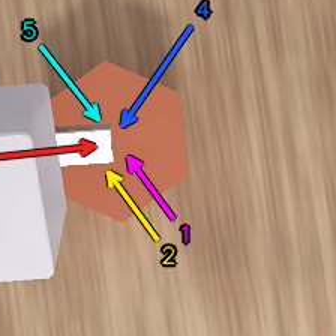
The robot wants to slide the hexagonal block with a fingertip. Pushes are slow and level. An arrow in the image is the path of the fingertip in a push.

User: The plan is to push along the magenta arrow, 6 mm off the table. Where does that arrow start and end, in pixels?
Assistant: From (173, 218) to (129, 158)

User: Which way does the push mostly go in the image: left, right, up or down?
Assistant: up

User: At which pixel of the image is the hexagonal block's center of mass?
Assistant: (116, 142)

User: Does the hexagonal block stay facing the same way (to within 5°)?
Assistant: Yes
